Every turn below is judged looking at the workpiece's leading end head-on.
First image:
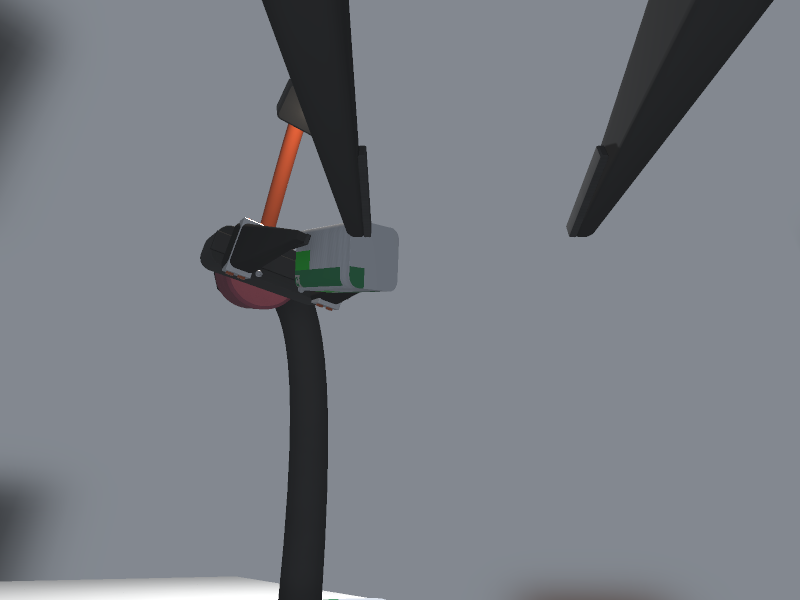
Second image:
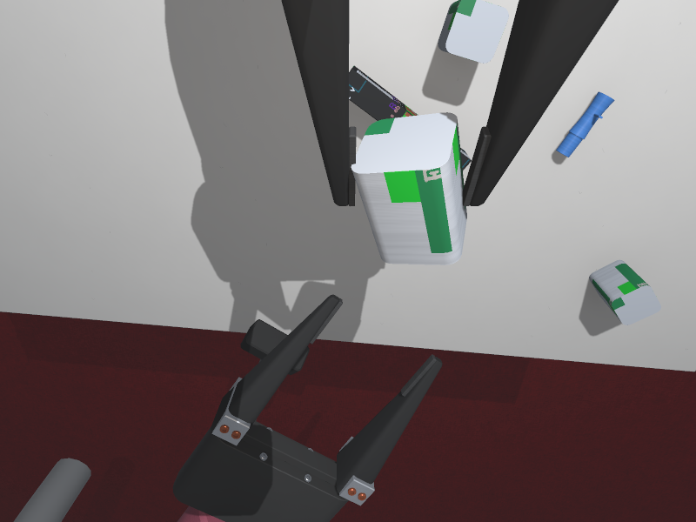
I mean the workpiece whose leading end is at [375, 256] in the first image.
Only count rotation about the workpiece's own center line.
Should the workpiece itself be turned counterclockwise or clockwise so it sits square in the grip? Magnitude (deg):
Clockwise, 16°

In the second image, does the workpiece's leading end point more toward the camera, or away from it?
Away
